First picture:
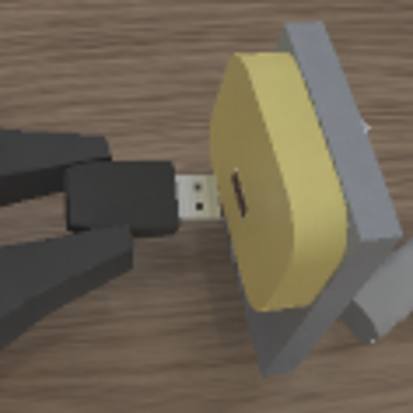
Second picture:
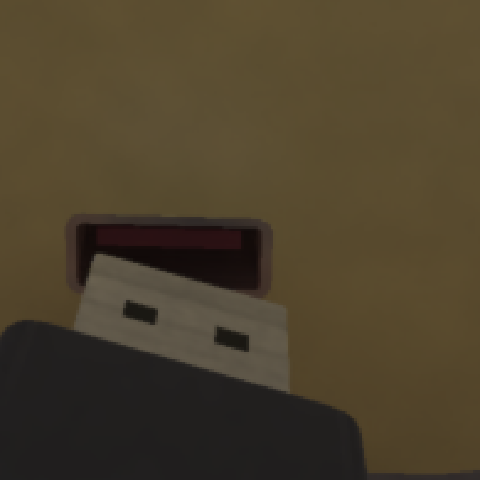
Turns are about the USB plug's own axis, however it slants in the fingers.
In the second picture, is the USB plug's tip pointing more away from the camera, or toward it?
away
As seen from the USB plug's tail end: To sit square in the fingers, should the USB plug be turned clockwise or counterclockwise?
counterclockwise
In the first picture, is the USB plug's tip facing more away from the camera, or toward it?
away
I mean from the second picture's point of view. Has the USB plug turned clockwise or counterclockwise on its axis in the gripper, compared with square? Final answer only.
clockwise
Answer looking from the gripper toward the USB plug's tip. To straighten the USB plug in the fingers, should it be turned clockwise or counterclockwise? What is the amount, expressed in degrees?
counterclockwise, 14°
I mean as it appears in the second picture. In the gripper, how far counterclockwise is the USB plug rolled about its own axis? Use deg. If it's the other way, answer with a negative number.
-14
